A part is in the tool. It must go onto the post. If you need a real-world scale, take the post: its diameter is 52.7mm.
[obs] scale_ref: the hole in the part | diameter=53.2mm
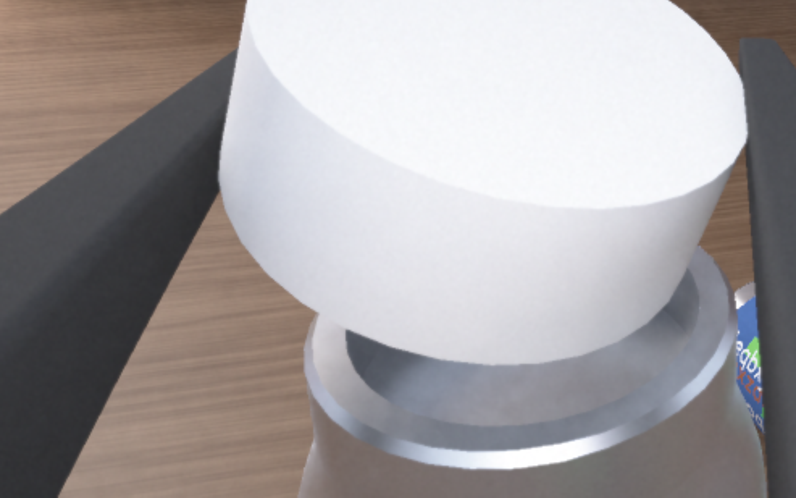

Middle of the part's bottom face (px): [472, 179]
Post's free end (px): [527, 302]
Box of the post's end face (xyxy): [312, 202, 727, 451]
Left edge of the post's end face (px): [314, 329]
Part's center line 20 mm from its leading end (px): [514, 48]
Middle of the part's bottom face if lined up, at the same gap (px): [521, 202]
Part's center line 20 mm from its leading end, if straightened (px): [460, 29]
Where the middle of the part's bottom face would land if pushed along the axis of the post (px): [479, 276]

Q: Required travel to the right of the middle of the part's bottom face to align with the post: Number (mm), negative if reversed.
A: +6

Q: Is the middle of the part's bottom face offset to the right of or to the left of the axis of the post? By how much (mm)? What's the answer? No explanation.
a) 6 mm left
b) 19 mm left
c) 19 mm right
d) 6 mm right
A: a

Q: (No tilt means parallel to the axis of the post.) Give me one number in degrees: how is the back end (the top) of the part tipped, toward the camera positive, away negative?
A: +12.6°

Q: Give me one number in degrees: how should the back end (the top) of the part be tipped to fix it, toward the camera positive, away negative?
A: -12.6°

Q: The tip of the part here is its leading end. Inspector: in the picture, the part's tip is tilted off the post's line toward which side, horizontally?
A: Left

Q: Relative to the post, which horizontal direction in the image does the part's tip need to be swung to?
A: Right

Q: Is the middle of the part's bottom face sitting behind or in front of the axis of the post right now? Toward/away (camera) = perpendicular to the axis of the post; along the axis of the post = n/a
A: Behind

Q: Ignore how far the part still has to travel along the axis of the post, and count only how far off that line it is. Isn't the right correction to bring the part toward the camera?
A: Yes
